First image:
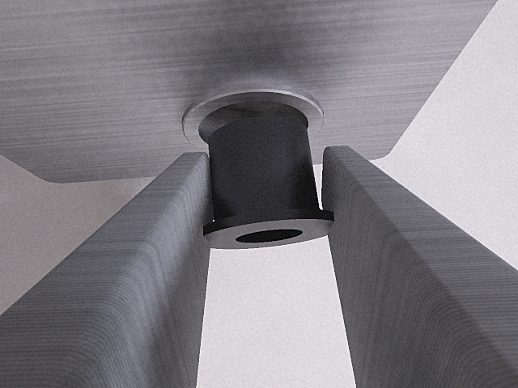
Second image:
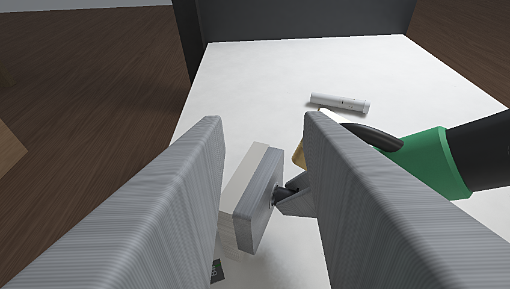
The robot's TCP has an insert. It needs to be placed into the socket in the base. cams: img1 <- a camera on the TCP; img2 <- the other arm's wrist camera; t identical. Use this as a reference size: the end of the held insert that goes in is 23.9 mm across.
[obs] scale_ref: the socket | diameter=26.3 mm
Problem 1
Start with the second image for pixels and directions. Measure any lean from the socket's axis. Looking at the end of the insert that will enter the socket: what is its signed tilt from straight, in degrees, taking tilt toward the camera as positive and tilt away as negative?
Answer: 3°

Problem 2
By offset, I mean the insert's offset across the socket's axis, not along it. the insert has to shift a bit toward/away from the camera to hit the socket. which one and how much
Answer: toward, 1.3 mm
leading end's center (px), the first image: (258, 140)
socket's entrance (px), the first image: (253, 130)
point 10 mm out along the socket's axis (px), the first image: (256, 169)
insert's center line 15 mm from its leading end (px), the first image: (264, 199)
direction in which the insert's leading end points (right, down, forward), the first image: [-0.11, -0.95, 0.28]
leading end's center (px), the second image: (276, 195)
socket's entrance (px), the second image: (274, 195)
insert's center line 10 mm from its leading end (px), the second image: (284, 198)
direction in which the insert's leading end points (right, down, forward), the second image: [-0.94, -0.21, 0.25]
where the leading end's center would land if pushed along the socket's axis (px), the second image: (275, 195)
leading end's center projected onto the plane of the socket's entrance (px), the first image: (257, 132)
